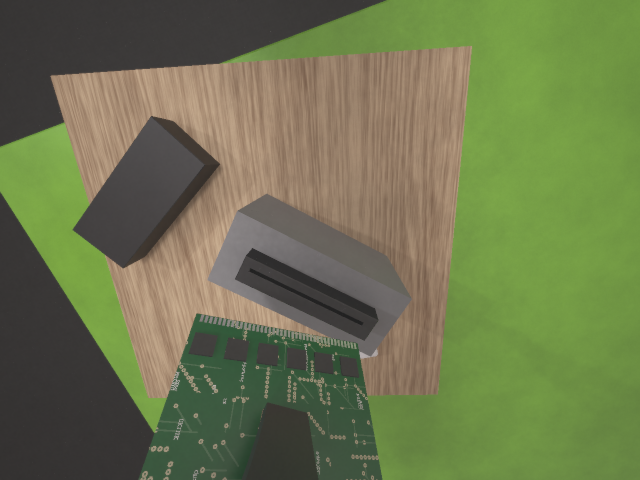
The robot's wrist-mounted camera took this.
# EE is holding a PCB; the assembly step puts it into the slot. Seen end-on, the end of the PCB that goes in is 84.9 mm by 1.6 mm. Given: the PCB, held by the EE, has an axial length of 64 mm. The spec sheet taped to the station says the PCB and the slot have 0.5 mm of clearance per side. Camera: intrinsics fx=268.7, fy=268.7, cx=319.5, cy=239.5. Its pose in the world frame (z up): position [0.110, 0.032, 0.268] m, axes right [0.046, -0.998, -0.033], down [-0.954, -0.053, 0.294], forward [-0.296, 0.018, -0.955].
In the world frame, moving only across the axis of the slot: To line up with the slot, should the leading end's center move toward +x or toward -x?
-x
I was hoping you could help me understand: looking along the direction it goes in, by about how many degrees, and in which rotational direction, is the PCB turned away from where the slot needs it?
4° counterclockwise
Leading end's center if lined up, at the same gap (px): [301, 342]
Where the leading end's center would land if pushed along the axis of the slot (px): [294, 288]
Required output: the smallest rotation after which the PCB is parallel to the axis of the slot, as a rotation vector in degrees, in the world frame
[-6, 22, 0]
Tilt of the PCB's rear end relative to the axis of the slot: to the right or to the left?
Right
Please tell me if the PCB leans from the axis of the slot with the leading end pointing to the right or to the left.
Left
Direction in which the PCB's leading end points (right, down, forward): [-0.06, -0.63, 0.77]
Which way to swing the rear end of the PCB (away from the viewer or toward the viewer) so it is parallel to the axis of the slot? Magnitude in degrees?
21° toward
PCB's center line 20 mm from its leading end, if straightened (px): [276, 358]
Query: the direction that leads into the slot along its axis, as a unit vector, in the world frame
[0.00, 0.00, -1.00]
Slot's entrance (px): [307, 298]
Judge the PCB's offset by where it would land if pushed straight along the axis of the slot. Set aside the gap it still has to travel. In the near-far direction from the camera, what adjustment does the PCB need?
Move it farther from the camera.
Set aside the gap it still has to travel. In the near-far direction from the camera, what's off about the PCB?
It's too near the camera.
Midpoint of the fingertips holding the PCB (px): [280, 418]
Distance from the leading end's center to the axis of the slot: 11.1 mm
